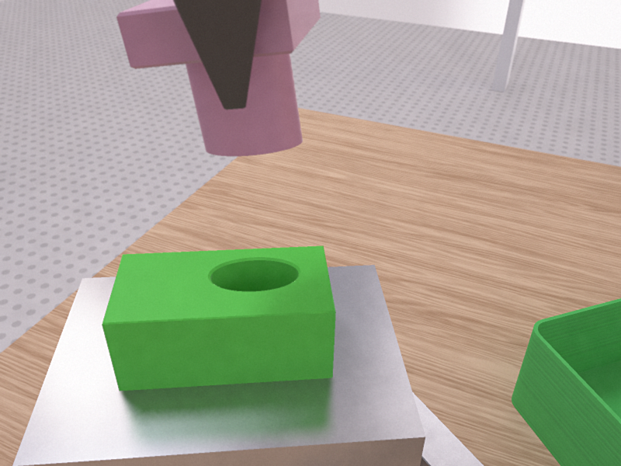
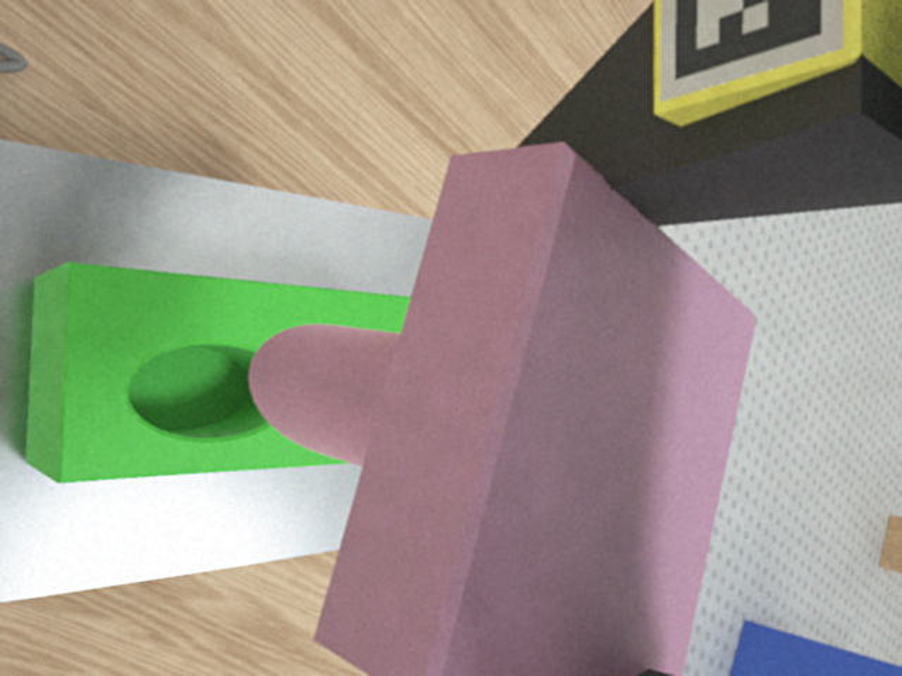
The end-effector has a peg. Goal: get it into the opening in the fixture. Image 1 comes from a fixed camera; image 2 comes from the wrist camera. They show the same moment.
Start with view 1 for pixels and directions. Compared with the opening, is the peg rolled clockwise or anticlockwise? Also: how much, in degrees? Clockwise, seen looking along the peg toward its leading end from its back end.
14.4° clockwise

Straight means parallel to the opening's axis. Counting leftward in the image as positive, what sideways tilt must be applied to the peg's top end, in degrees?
-7.7°

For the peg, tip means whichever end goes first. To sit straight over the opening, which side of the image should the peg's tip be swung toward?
Left

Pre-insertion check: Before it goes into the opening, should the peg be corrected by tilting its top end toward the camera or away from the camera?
Its top end should be tilted 6.0° toward the camera.

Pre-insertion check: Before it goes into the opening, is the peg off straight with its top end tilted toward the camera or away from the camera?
Its top end is tilted 6.0° away from the camera.

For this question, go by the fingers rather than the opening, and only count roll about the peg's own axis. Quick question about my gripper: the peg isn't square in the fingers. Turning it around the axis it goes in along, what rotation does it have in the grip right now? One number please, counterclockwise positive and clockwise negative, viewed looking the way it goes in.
-14.0°

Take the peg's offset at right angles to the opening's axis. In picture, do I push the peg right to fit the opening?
No

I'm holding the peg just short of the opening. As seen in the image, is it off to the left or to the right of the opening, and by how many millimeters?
To the right, 2 mm

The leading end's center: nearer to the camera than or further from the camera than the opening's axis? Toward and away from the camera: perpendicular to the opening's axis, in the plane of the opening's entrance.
nearer
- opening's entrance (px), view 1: x=254, y=273
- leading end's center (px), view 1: x=253, y=145
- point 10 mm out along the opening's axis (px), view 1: x=253, y=255
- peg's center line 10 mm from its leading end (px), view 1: x=248, y=119
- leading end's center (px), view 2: x=344, y=393
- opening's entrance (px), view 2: x=215, y=391
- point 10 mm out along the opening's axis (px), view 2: x=232, y=392
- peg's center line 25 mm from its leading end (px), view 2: x=452, y=417
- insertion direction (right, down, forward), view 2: [-0.62, 0.02, 0.78]
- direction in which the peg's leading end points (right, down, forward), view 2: [-0.72, -0.09, 0.69]
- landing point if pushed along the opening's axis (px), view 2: x=206, y=382
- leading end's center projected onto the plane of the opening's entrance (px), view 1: x=259, y=276
